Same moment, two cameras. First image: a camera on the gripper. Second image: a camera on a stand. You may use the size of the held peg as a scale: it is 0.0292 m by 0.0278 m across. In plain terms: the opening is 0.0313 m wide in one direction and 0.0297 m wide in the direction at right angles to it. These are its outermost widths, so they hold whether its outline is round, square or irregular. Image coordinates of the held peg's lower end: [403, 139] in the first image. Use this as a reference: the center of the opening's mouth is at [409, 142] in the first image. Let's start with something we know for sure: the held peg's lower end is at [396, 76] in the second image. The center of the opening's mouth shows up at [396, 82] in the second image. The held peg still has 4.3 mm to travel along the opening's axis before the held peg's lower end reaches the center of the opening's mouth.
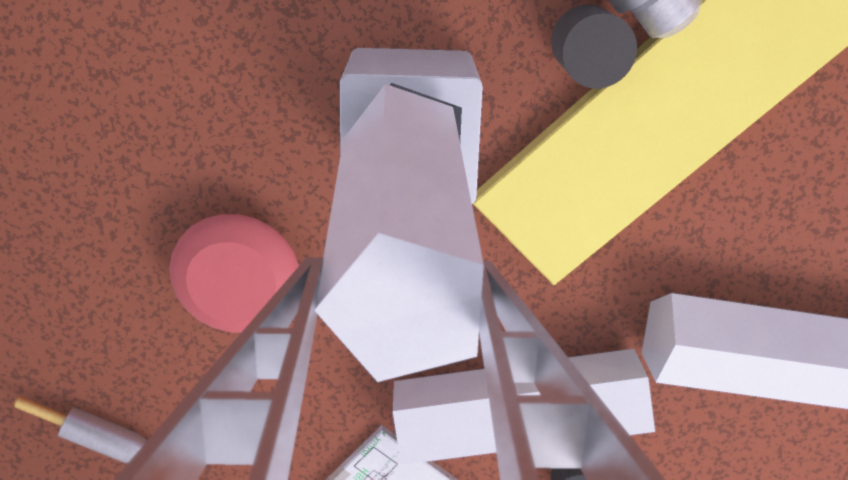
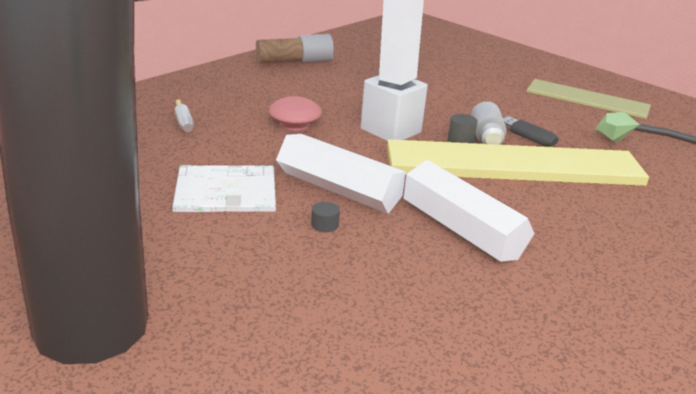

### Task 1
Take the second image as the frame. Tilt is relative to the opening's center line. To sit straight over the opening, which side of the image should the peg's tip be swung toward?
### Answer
Left

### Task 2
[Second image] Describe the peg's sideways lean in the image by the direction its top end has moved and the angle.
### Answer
Left, 1.8°

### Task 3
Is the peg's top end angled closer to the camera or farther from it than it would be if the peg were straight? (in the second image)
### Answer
It's angled closer to the camera.

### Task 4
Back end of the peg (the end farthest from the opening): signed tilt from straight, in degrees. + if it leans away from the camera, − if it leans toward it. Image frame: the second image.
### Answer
-4.3°

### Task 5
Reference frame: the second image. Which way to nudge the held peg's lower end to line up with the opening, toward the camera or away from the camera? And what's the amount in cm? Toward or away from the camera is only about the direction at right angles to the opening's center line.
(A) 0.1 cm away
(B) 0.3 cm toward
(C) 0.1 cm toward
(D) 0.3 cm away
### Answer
B
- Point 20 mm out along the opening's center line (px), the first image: [409, 165]
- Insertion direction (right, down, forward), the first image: [-0.01, -0.38, 0.92]
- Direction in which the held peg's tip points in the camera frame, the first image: [-0.03, -0.46, 0.89]
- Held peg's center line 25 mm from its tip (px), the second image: [398, 45]
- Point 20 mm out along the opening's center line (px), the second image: [398, 57]
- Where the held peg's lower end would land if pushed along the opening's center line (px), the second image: [395, 81]
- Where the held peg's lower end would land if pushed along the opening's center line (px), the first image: [403, 135]

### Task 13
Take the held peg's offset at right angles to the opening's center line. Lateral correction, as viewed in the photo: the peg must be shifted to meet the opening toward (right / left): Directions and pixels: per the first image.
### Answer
Right

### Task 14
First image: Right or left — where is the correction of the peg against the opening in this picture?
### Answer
Right
